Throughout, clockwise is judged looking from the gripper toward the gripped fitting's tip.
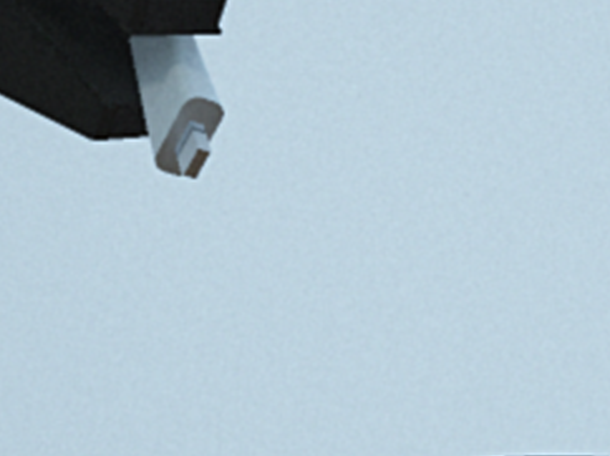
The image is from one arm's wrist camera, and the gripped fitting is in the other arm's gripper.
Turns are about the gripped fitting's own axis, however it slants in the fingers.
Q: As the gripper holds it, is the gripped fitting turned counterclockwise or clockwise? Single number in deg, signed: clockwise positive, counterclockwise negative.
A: -10
